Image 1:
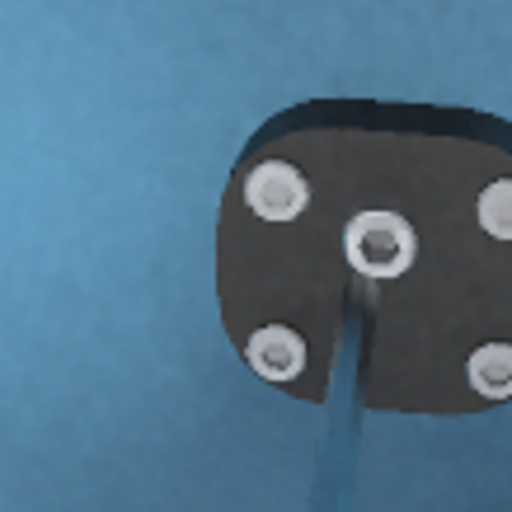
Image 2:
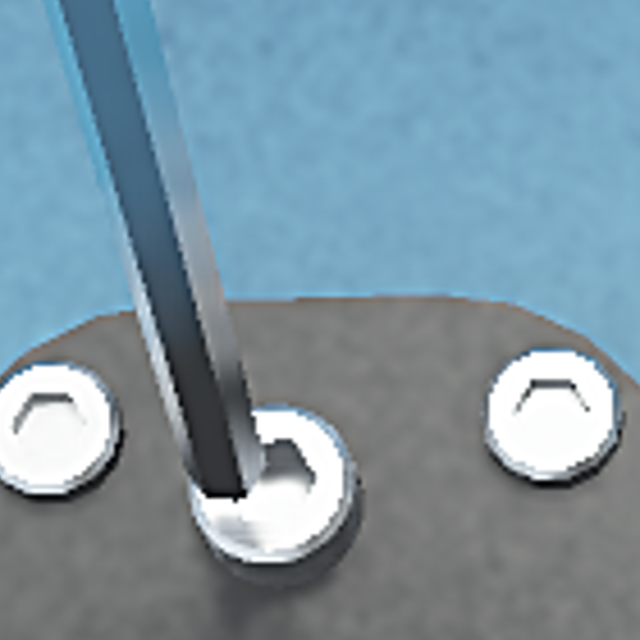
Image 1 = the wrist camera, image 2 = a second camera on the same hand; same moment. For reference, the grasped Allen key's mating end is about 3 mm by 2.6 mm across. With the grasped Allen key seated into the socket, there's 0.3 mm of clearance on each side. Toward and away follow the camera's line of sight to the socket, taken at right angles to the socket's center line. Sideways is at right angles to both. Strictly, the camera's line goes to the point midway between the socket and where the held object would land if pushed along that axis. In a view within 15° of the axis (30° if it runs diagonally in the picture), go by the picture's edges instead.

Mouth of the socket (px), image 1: (379, 247)
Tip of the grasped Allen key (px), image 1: (361, 287)
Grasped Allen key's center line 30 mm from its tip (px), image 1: (337, 453)
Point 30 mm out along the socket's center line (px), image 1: (343, 421)
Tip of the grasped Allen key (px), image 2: (226, 468)
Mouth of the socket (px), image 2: (270, 480)
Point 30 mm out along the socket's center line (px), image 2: (154, 208)
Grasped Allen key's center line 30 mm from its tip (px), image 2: (133, 132)
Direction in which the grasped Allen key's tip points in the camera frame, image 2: [-0.01, 0.38, 0.92]
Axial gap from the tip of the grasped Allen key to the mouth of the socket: 5 mm
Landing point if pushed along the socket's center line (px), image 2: (245, 509)
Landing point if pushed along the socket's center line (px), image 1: (367, 259)
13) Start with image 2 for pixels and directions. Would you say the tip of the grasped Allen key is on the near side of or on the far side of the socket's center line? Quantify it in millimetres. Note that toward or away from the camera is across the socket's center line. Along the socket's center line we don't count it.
Near side, 1 mm
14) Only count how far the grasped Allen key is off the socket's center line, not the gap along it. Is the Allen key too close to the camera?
Yes.
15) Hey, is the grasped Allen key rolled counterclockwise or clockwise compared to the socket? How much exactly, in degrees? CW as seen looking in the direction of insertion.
Counterclockwise, 4°
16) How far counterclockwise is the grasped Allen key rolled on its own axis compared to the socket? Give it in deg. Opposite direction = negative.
+4
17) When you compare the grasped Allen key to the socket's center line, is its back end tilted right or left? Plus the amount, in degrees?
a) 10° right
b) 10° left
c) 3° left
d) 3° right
d
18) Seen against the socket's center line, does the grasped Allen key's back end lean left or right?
Right
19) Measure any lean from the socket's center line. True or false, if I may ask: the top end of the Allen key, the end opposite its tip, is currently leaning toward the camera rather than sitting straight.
False
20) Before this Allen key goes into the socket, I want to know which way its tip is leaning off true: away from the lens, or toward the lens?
Toward the lens
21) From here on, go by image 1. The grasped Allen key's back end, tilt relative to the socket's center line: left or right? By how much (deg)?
Right, 2°
